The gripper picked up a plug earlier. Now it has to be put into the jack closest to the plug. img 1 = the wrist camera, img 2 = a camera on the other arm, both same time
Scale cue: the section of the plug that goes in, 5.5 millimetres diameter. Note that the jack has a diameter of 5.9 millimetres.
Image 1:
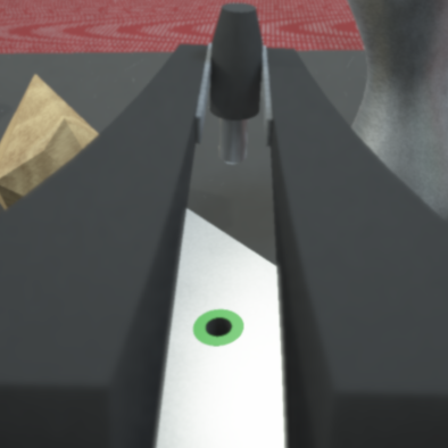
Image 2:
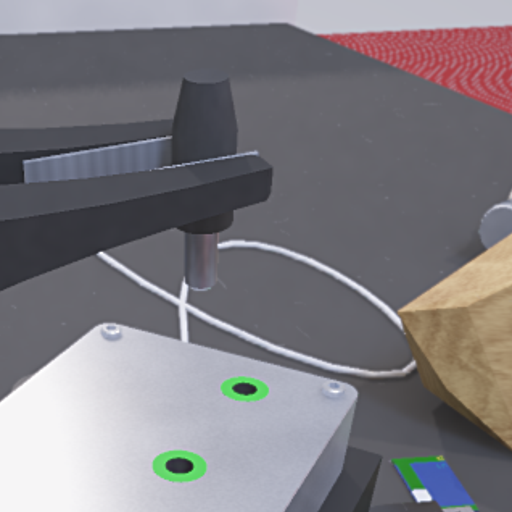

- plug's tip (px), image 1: (232, 159)
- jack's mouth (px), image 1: (218, 327)
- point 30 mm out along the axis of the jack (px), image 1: (214, 202)
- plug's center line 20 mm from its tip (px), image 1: (236, 66)
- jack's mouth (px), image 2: (179, 465)
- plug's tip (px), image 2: (200, 285)
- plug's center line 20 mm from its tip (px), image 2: (203, 161)
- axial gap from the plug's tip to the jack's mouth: 39 mm
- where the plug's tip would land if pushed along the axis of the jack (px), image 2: (188, 476)
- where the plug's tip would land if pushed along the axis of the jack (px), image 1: (237, 325)

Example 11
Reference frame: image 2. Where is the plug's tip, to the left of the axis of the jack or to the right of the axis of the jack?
right

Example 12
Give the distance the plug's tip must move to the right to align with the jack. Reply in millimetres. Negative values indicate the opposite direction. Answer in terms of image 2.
-2

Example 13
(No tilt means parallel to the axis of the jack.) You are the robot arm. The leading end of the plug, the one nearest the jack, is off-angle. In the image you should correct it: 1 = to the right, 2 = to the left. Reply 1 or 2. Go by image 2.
2

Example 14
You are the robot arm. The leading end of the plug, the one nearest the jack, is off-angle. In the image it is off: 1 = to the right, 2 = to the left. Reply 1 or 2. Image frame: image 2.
1

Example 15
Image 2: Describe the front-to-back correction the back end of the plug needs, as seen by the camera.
Leaning away from the camera

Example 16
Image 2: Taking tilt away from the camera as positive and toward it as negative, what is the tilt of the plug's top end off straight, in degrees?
-5°

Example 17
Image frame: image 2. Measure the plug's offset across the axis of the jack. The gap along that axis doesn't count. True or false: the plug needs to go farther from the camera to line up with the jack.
True

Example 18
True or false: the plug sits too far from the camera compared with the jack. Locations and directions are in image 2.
False

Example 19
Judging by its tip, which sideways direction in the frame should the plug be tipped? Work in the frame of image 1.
Right

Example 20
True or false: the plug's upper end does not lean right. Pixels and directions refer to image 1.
false
